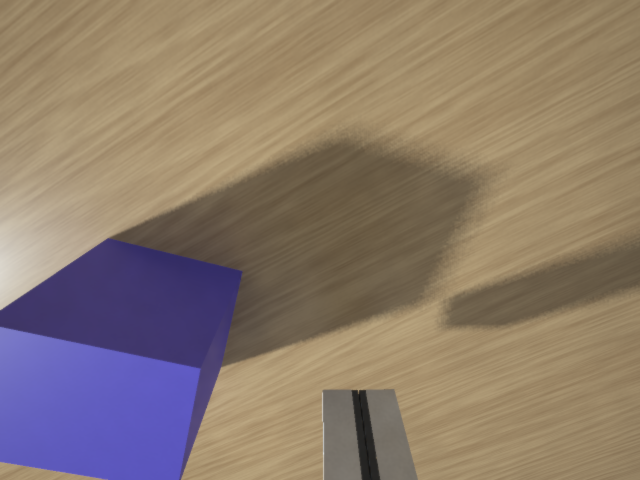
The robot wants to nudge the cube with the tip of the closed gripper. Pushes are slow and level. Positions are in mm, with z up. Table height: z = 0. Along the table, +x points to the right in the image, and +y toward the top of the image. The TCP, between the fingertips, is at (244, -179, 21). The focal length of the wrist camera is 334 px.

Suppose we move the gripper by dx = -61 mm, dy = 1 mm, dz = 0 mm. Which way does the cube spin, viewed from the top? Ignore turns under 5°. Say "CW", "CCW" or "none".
CW

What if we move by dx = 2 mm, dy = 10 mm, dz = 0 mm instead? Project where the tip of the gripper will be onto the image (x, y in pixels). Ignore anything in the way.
(367, 376)

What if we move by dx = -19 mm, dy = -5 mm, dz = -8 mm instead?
(288, 393)

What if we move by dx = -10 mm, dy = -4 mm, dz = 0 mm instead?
(319, 416)
